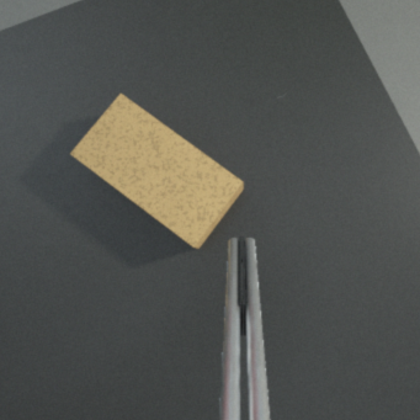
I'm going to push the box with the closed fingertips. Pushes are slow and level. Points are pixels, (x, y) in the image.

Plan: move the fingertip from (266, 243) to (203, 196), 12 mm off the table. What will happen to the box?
It slides along with almost no turn.
